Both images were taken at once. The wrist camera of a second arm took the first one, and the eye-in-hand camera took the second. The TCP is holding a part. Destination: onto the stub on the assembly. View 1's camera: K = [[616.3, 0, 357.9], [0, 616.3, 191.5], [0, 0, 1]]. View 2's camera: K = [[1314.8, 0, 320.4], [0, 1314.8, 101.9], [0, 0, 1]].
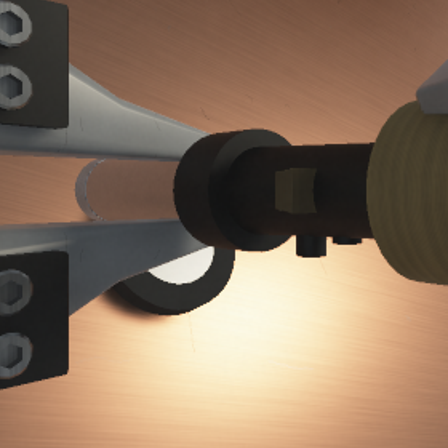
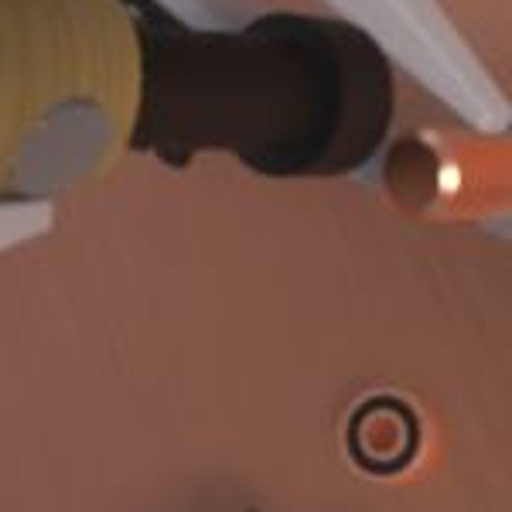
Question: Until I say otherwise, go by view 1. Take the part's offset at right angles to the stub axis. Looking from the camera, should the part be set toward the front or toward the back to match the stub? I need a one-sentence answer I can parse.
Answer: It should be set toward the back.
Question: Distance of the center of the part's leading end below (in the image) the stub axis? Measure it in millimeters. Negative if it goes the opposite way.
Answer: 0.1
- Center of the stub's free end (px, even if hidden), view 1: [292, 190]
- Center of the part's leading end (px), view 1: [224, 190]
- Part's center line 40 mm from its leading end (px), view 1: [409, 190]
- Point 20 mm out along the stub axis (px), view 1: [371, 190]
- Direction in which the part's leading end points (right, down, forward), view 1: [-0.72, 0.00, 0.69]
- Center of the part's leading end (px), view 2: [331, 97]
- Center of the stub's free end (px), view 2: [411, 174]
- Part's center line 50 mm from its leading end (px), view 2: [3, 78]
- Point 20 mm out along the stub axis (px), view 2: [304, 176]
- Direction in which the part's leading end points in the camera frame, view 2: [0.62, 0.03, 0.79]
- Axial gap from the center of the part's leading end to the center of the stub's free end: 0.2 mm
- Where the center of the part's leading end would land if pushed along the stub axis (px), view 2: [331, 97]
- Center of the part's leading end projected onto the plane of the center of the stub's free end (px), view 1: [224, 190]
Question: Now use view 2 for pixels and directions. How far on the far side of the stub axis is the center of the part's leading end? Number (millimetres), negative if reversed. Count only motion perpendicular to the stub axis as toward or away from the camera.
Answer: 12.1
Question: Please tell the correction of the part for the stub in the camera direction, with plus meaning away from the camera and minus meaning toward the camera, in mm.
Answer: -12.1 mm
